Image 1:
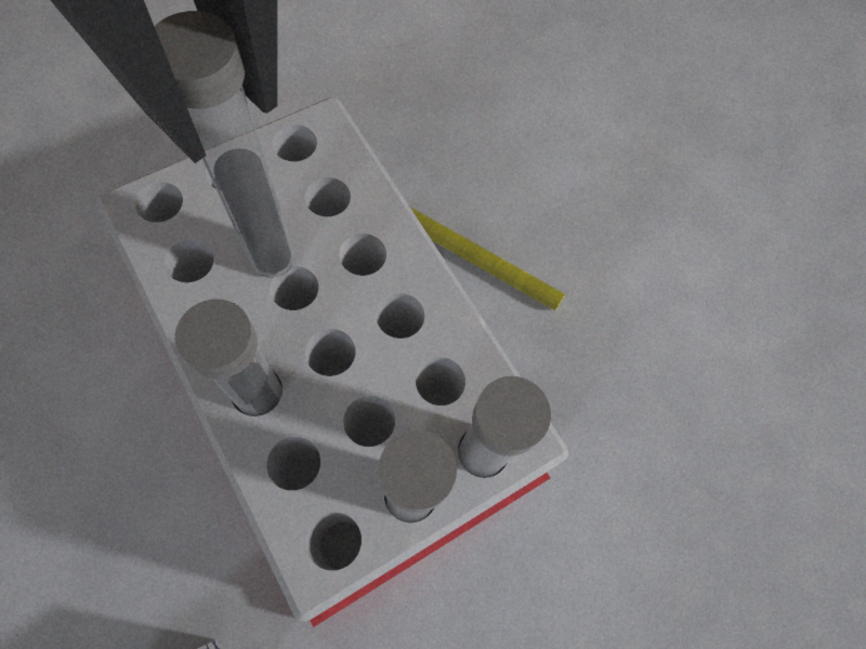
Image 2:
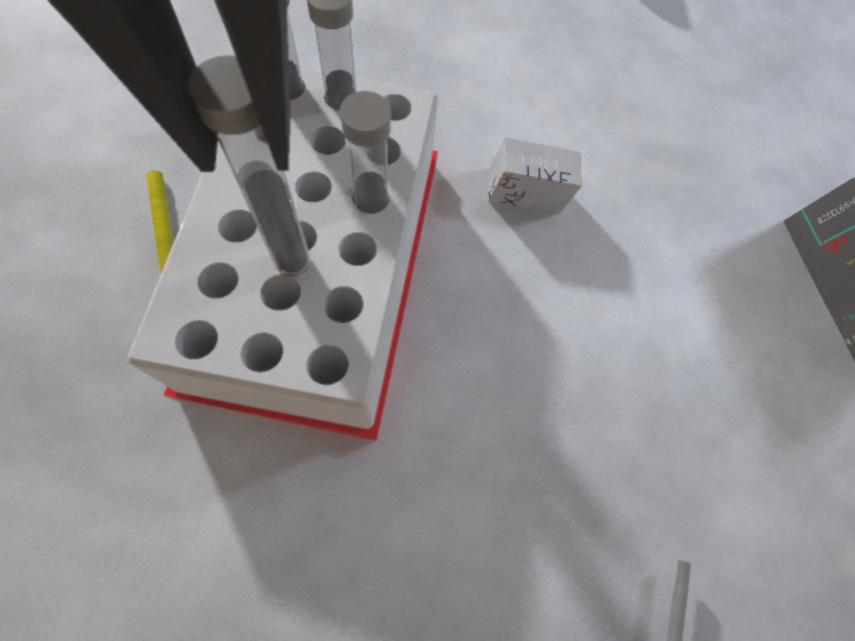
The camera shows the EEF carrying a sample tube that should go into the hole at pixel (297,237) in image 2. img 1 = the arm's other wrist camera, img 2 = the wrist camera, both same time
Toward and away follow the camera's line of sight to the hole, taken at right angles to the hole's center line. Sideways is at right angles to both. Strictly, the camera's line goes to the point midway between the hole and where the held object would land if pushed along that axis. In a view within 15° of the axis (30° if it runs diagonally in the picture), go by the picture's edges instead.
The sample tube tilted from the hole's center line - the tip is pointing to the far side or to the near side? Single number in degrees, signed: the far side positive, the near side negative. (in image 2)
0.0
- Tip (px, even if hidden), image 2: (292, 261)
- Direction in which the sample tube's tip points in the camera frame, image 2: [-0.06, 0.36, 0.93]
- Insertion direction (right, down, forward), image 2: [-0.06, 0.36, 0.93]
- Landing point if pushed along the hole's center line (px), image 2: (293, 263)
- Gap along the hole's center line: 1.4 mm
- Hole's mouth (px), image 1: (294, 288)
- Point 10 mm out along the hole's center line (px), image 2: (293, 223)
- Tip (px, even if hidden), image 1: (273, 259)
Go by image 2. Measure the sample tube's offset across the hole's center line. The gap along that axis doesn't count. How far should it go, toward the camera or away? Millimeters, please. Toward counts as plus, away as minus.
-9.9 mm
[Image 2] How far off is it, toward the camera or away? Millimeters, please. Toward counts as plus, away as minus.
+9.9 mm
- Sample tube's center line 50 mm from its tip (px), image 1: (234, 159)
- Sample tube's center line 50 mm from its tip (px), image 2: (261, 178)
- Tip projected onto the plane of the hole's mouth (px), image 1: (273, 261)
